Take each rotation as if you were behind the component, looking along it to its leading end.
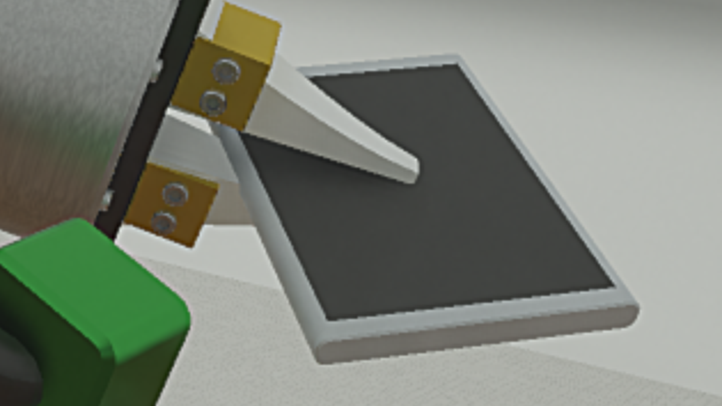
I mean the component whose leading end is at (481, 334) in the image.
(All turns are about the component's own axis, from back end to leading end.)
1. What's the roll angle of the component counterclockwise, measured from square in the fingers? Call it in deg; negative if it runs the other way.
-16
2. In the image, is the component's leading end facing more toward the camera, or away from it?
toward
